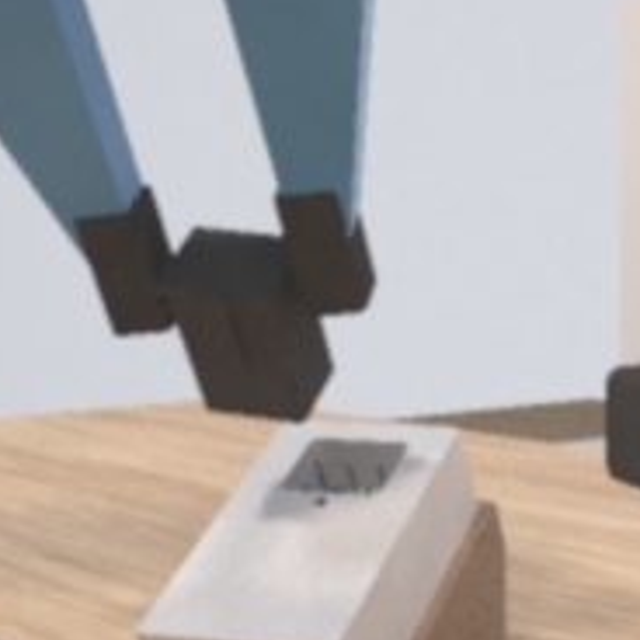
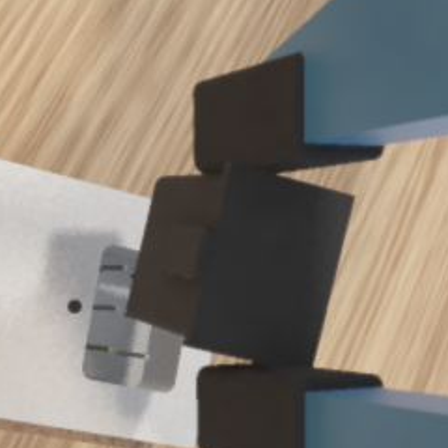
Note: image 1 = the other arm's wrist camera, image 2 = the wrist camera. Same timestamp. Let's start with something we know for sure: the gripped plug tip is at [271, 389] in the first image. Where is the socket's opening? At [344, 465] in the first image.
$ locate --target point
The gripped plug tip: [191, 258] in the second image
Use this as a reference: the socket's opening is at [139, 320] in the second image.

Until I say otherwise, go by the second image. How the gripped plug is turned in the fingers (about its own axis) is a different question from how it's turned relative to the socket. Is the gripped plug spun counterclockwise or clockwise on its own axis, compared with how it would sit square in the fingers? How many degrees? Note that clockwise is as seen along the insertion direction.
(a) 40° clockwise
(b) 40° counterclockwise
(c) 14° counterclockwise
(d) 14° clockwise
d
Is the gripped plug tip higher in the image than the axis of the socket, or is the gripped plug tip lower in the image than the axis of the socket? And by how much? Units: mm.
higher, 9 mm
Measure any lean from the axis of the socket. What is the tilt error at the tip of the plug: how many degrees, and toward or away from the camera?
10° away from the camera
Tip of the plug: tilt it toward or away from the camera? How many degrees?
Toward, 10°
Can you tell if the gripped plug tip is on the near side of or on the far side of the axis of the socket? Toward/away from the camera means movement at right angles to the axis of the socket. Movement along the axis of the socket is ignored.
near side
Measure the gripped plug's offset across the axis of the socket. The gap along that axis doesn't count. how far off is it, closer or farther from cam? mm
closer, 1 mm
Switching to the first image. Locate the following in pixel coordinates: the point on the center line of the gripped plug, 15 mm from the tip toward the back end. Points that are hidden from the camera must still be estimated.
[250, 323]
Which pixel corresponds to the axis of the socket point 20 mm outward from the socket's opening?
[318, 371]
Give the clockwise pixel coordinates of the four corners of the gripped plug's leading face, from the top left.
[238, 353], [337, 366], [305, 426], [202, 412]
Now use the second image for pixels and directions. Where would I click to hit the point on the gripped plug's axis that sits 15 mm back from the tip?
[230, 264]
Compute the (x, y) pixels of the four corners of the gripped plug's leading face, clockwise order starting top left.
[156, 173], [258, 200], [225, 339], [123, 316]
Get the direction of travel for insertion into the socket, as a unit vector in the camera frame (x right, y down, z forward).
[-0.46, -0.08, 0.89]
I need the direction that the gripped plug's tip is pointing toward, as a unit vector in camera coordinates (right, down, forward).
[-0.30, -0.15, 0.94]
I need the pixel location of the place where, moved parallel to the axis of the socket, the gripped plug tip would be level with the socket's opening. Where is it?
[132, 260]
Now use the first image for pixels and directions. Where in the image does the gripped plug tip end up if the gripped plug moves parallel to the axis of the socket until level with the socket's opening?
[296, 473]
